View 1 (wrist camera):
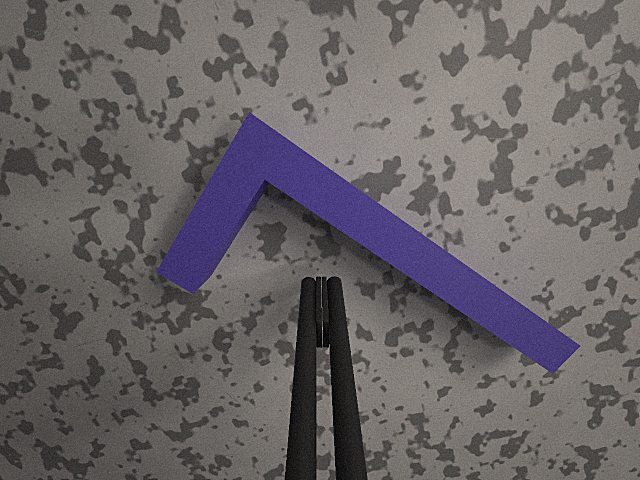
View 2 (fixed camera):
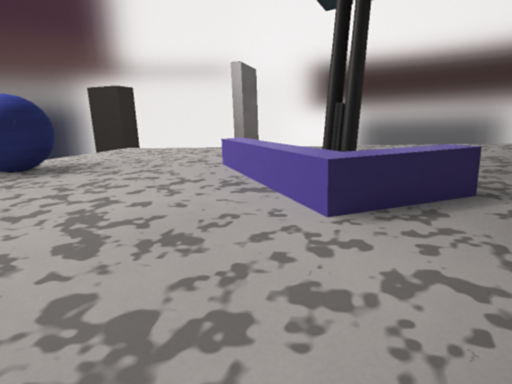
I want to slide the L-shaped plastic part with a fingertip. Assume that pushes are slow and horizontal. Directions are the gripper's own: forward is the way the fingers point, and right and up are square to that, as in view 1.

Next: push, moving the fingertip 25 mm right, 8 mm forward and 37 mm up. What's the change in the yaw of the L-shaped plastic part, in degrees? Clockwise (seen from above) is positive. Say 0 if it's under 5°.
11
